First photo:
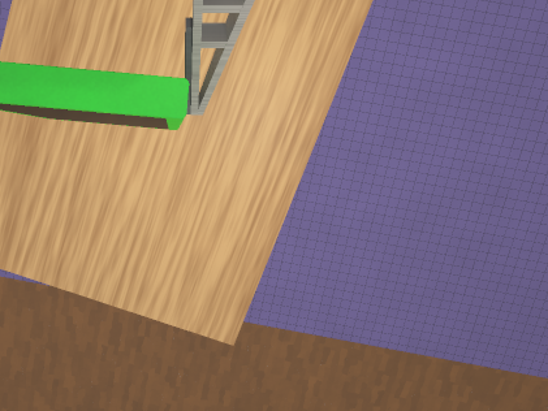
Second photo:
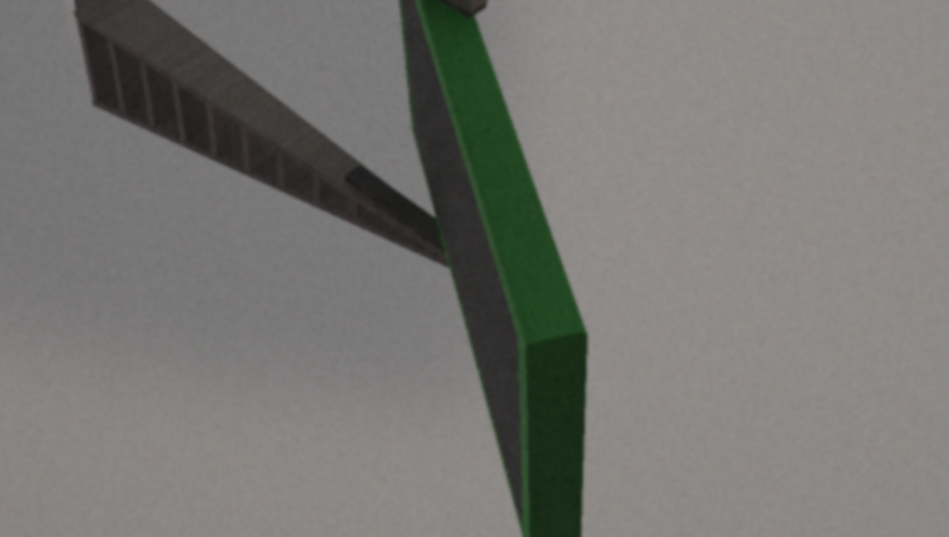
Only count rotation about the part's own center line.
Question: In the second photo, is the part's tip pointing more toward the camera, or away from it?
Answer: Toward
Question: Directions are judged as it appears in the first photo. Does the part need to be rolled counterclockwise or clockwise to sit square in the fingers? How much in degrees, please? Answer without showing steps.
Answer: 4.9° counterclockwise
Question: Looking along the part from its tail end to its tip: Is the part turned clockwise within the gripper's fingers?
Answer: Yes
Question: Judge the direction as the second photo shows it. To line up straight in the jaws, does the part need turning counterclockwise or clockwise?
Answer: Clockwise
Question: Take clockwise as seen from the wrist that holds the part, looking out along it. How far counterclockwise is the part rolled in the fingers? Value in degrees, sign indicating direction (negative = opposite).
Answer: -4.9
